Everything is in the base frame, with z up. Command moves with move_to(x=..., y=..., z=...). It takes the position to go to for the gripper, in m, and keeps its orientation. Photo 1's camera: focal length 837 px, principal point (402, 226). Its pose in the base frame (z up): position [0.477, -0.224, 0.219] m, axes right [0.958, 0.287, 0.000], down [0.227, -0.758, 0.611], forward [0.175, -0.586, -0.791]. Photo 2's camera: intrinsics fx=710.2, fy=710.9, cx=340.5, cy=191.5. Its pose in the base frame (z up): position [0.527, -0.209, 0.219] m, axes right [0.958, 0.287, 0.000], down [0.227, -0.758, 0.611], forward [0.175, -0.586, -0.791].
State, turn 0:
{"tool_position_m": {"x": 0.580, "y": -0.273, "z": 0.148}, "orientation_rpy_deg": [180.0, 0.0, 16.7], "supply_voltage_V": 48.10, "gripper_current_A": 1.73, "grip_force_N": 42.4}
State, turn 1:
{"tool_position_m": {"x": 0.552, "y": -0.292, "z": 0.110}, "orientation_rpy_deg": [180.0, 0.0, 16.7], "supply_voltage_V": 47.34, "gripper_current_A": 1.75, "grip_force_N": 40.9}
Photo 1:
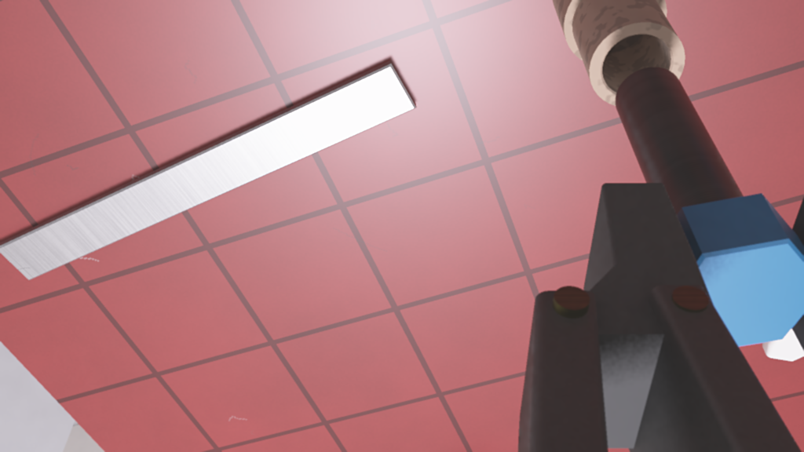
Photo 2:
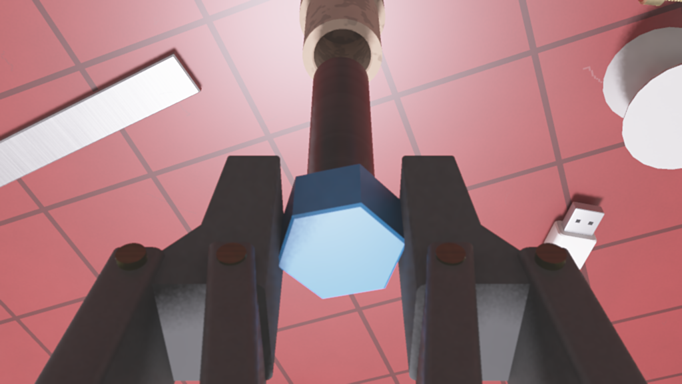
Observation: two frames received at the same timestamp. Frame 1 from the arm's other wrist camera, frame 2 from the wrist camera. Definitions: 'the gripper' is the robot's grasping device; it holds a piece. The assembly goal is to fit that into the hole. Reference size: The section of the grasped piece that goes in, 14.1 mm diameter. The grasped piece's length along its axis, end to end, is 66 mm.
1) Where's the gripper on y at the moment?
-0.292 m
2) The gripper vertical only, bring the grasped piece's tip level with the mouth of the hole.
move_to(x=0.552, y=-0.292, z=0.099)
